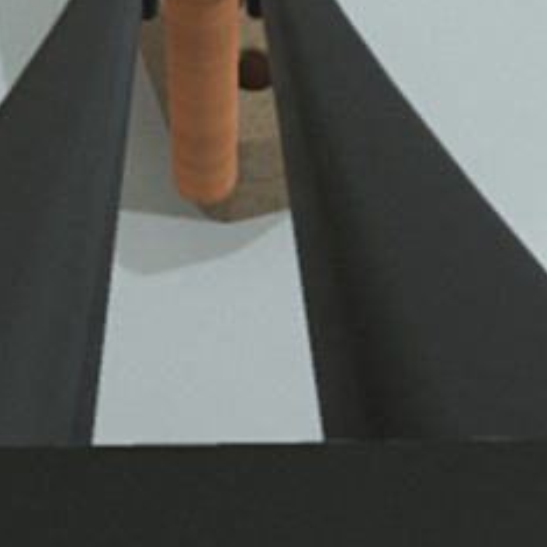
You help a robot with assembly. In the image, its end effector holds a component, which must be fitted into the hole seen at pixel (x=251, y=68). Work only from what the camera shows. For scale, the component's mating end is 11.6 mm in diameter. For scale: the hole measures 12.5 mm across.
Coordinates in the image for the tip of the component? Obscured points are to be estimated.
(204, 179)

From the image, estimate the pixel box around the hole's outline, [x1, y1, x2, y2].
[224, 47, 278, 89]

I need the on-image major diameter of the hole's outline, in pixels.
55 px

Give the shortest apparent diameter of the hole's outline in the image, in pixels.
42 px

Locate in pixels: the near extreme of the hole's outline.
(247, 89)

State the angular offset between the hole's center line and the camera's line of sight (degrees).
42°

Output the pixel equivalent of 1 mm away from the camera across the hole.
3.4

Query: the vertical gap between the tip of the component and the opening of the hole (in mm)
15.1 mm

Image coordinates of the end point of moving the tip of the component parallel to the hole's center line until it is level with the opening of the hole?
(196, 227)

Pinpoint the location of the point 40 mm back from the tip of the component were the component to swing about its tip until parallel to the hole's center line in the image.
(227, 26)

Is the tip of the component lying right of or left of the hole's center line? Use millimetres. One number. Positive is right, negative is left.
-5.6

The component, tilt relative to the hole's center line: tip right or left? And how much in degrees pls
Right, 6°

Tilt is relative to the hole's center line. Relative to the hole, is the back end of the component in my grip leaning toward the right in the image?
No

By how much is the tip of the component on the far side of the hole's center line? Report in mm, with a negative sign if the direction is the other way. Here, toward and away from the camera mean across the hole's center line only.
-41.4

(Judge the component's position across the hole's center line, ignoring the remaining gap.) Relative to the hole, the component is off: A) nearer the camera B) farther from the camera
A
